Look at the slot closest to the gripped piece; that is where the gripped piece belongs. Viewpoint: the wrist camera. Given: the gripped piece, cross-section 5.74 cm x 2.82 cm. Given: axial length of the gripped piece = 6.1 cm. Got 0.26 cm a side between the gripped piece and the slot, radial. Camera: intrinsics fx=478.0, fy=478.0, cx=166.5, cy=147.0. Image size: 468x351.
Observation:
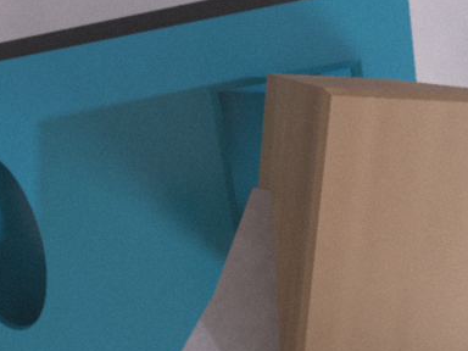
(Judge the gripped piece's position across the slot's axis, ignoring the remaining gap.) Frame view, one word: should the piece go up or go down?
down

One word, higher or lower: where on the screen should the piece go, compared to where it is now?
lower

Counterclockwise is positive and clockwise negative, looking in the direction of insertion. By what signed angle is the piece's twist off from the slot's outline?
-13°

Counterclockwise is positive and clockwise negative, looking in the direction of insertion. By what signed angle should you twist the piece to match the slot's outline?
+13°

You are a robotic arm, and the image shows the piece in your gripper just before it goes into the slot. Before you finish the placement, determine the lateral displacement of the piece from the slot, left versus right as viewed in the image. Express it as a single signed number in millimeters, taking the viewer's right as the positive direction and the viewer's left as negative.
+2.2 mm

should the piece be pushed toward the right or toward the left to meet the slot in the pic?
toward the left

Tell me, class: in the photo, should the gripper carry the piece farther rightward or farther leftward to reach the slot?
It should carry it farther leftward.
